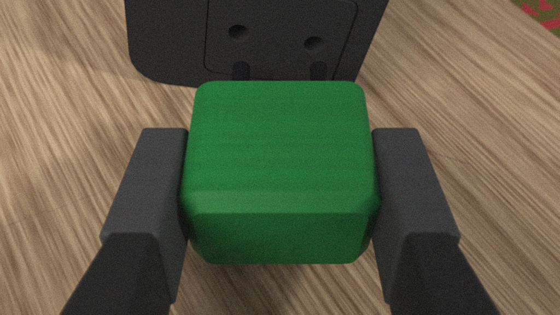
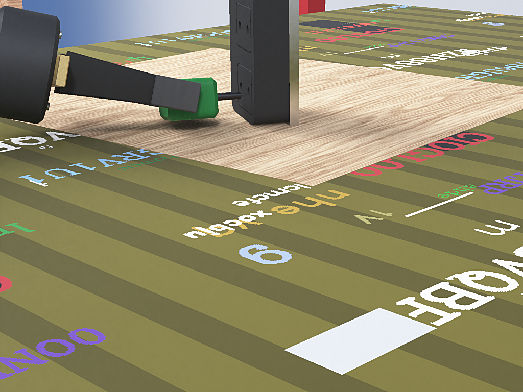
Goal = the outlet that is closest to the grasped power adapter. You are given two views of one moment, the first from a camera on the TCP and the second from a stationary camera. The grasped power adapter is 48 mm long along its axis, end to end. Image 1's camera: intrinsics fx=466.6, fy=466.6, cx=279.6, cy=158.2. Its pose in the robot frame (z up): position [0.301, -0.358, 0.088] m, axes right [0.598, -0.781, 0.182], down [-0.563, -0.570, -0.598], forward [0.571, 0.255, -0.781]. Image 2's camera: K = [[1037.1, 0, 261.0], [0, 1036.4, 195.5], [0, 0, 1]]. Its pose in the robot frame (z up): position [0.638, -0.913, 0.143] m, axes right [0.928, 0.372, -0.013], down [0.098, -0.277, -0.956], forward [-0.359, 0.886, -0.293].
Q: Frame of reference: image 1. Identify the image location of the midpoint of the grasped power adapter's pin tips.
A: [279, 66]
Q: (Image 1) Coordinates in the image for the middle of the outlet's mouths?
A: [276, 39]
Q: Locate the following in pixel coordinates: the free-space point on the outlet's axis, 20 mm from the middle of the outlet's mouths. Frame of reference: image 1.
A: [276, 96]
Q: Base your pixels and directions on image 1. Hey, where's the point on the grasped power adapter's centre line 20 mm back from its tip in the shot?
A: [279, 127]
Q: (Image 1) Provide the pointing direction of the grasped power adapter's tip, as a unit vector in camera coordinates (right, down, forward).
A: [0.00, -0.79, 0.61]
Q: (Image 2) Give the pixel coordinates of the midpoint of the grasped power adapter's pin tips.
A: [236, 95]
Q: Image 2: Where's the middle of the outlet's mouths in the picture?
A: [244, 88]
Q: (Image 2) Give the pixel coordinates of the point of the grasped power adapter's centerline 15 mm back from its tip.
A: [214, 97]
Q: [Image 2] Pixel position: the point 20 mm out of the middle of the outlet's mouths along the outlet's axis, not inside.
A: [214, 90]
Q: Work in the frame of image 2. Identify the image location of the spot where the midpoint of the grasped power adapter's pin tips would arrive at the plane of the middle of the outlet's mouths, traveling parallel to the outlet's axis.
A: [245, 94]
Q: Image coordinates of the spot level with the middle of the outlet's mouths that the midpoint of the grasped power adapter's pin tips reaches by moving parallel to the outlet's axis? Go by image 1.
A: [279, 51]
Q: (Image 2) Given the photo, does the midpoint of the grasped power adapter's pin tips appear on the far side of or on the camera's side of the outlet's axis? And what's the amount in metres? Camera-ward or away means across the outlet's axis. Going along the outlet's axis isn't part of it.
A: 0.001 m to the camera's side
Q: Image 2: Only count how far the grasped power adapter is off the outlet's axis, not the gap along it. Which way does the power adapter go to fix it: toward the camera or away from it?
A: Away from the camera, 1 mm.
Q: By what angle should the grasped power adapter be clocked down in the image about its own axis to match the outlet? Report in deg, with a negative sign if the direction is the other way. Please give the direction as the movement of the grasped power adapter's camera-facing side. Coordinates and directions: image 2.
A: +10
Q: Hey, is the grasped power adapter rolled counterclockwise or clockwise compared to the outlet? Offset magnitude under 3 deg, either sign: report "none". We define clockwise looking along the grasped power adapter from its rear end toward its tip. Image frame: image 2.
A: counterclockwise
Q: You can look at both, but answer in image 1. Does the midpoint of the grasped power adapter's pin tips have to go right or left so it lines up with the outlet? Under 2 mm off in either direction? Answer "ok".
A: ok
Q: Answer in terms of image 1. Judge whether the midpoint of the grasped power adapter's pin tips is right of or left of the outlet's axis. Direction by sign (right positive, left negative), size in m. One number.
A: +0.001
